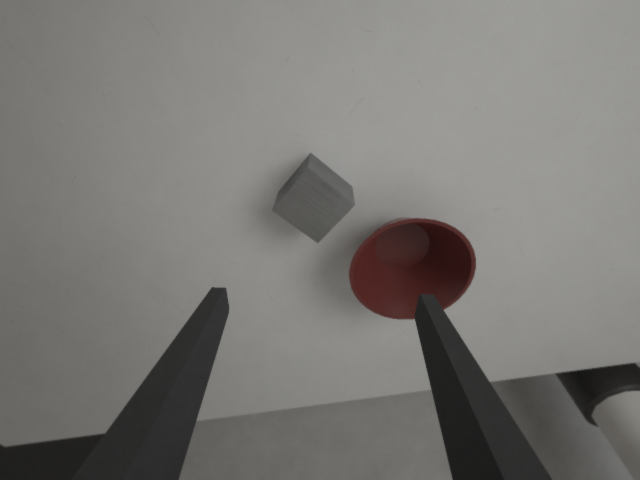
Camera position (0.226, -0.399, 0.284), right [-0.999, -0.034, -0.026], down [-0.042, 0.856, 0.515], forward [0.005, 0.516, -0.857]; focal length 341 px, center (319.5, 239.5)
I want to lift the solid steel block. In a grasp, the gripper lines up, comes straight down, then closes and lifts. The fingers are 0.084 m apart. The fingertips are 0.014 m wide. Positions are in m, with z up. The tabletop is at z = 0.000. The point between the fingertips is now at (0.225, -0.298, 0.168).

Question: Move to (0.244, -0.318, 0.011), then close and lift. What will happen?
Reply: It slips out as the fingers close.
